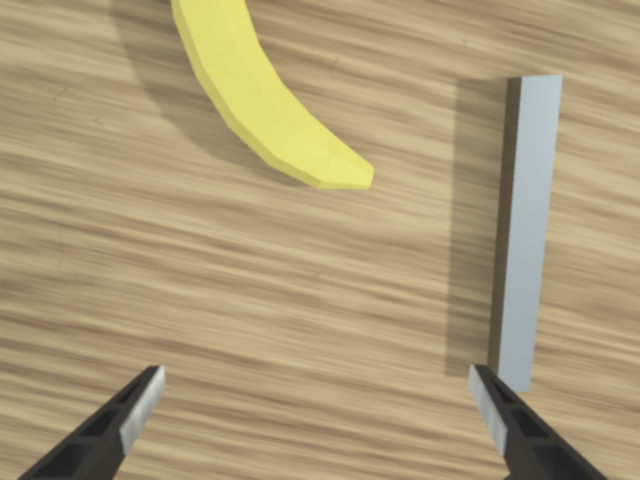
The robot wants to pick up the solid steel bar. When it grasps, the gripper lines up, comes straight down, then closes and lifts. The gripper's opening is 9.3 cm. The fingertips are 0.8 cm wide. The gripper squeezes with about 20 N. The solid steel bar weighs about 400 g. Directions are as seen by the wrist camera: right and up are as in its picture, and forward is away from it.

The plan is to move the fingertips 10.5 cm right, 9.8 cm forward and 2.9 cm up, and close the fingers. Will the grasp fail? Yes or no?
No
